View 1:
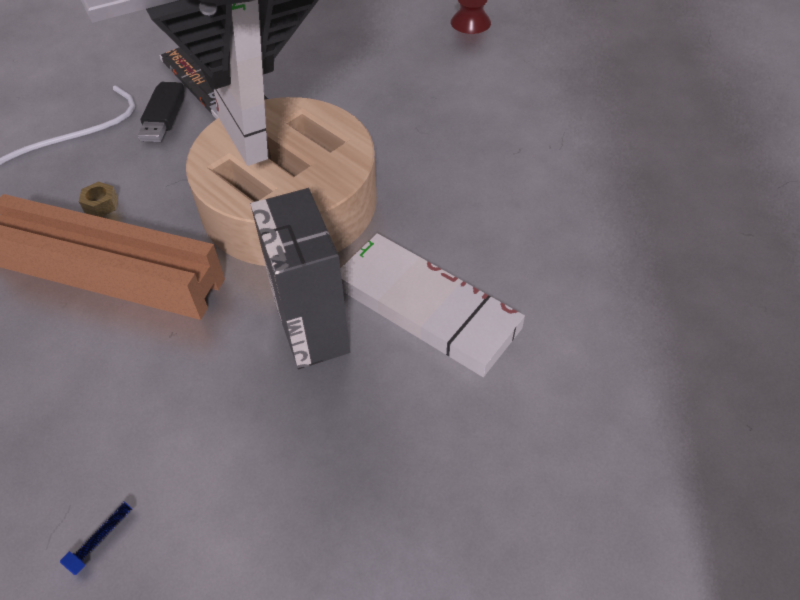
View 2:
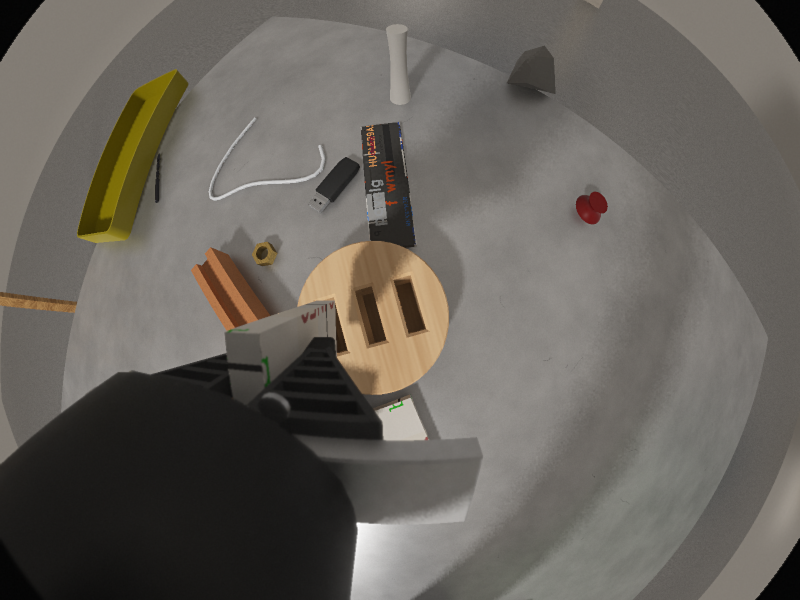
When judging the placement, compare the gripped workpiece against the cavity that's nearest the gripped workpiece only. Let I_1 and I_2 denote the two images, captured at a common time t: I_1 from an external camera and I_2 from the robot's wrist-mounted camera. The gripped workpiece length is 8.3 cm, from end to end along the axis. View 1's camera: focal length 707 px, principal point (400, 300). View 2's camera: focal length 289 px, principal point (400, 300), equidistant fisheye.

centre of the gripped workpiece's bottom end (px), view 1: (242, 137)
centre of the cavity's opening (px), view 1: (241, 177)
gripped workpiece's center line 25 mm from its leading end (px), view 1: (238, 95)
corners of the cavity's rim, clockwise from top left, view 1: (211, 167), (228, 156), (272, 188), (254, 200)
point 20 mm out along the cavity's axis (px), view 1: (233, 144)
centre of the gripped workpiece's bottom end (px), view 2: (326, 332)
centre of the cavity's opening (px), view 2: (331, 326)
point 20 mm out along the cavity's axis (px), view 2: (321, 326)
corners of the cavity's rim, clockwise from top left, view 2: (316, 301), (333, 296), (347, 350), (330, 355)
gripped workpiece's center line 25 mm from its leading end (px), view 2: (313, 343)
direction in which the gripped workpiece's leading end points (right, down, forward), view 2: [-0.01, -0.08, 1.00]
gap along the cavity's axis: 24.4 mm
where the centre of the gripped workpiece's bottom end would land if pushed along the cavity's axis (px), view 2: (338, 331)
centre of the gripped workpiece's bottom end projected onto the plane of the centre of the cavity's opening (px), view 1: (252, 178)

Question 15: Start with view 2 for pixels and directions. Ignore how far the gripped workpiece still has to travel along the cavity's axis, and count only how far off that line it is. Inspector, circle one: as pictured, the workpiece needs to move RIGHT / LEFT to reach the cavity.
Left

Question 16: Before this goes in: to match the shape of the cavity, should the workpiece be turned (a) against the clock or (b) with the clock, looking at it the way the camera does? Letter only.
a

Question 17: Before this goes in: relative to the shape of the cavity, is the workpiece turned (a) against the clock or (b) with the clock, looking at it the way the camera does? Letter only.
b

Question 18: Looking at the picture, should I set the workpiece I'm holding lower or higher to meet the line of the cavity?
higher

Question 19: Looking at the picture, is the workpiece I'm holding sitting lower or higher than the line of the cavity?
lower

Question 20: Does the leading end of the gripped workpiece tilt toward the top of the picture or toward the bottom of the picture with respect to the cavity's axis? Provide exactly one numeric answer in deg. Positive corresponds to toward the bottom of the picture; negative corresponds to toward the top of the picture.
-10

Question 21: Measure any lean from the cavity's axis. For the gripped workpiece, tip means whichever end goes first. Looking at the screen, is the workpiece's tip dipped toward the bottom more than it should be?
No

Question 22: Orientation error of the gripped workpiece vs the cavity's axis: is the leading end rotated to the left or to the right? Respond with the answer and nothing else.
left

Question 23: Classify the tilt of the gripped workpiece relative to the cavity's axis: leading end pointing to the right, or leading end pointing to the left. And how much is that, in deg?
3° left

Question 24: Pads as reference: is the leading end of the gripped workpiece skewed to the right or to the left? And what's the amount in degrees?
1° left
